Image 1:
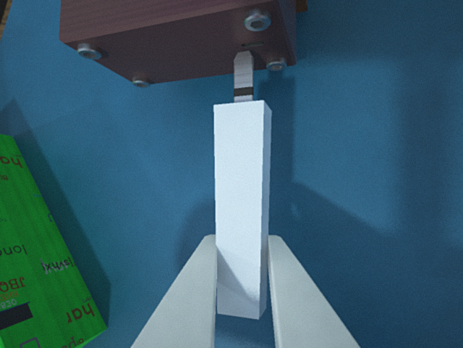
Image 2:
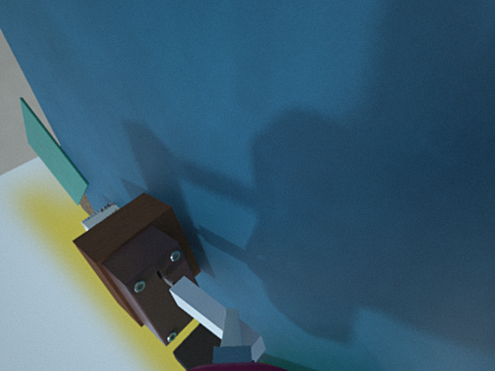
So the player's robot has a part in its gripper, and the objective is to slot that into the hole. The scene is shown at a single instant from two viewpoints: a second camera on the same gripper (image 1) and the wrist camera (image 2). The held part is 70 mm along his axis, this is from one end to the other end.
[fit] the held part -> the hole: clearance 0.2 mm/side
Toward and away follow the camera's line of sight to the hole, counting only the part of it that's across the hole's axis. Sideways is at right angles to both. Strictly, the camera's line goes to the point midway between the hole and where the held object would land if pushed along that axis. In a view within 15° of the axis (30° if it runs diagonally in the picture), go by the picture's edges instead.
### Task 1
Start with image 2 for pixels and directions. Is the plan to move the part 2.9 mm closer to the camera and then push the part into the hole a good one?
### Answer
Yes. It's already straight, so go ahead.

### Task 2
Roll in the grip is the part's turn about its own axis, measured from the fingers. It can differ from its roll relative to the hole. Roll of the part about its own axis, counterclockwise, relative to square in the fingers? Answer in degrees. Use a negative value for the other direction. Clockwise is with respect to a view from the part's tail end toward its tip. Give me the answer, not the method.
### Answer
19
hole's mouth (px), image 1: (252, 44)
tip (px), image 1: (243, 52)
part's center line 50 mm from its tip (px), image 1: (242, 232)
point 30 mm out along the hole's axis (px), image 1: (252, 152)
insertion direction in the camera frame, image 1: [0.01, -1.00, 0.08]
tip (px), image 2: (164, 277)
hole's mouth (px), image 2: (159, 274)
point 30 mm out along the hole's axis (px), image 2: (192, 300)
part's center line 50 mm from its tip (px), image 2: (224, 324)
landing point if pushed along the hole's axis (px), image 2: (162, 276)
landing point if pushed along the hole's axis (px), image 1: (243, 47)
